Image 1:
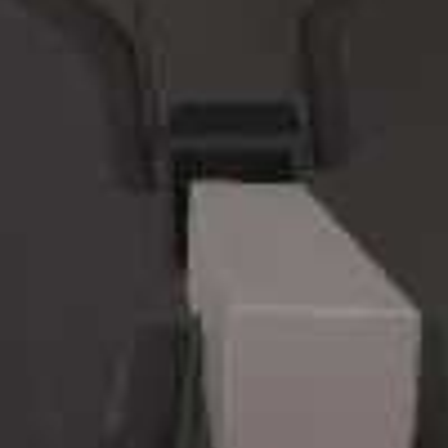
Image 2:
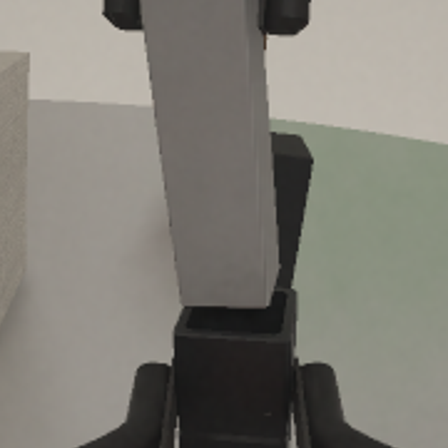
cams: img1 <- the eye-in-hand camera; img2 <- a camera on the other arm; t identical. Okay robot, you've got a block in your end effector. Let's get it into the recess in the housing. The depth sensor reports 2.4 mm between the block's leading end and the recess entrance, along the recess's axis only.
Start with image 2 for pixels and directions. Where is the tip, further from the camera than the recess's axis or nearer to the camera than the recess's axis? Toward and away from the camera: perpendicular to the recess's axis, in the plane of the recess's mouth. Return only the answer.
further
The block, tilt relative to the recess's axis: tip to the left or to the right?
right
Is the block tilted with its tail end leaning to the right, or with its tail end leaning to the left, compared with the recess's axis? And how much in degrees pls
left, 5°
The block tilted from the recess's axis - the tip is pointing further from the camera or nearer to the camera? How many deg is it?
further, 3°
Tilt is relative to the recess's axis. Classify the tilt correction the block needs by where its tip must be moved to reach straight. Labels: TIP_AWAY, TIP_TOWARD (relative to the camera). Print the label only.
TIP_TOWARD
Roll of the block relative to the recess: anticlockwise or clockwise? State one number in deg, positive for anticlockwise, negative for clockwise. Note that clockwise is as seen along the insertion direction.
-3
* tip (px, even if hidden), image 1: (245, 239)
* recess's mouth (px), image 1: (233, 208)
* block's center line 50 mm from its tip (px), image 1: (285, 326)
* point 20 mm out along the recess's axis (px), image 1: (232, 243)
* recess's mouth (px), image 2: (238, 309)
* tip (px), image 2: (232, 287)
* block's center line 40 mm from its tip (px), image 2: (209, 66)
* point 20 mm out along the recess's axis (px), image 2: (238, 201)
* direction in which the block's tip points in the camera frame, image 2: [0.09, 0.80, 0.59]
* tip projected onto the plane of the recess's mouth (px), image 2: (232, 299)
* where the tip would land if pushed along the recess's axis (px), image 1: (245, 235)
